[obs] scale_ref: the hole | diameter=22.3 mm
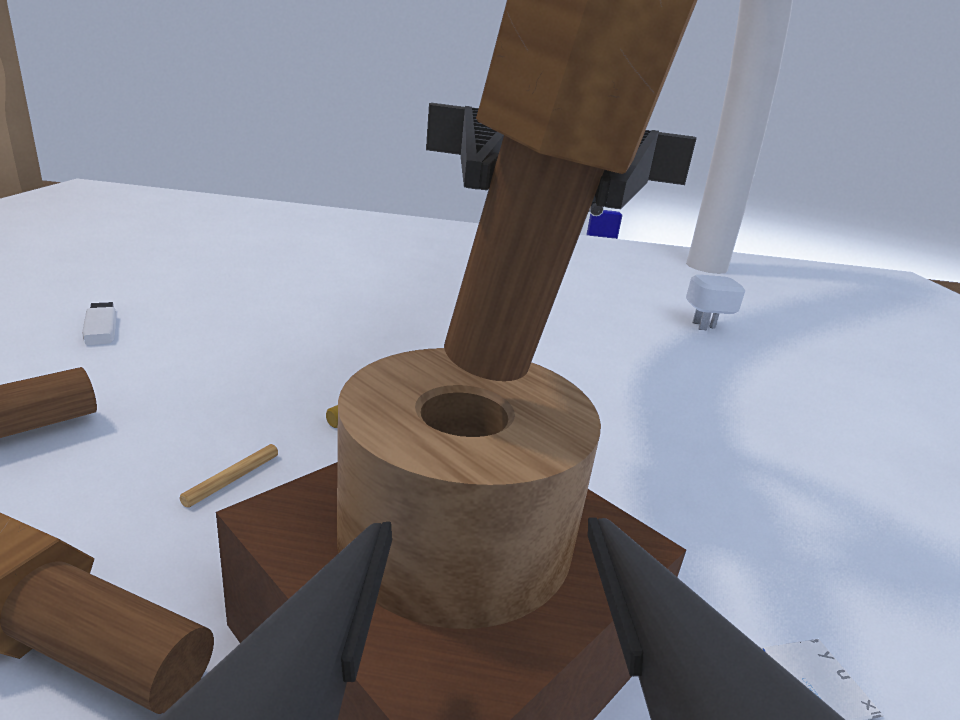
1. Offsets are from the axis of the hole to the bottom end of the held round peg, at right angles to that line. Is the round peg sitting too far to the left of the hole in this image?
No
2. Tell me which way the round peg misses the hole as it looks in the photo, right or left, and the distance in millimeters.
Right, 4 millimeters
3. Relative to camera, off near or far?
Far
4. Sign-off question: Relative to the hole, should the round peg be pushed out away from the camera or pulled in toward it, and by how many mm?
In toward the camera, 1 mm
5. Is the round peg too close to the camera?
No.
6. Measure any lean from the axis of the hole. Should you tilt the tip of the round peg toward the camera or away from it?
toward
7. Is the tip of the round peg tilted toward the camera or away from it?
away
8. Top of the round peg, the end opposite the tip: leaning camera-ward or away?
Camera-ward
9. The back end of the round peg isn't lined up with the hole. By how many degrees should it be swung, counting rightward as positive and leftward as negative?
-10°
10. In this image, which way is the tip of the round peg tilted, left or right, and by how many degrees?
Left, 10 degrees
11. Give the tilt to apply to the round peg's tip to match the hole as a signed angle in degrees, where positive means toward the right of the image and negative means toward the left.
+10°
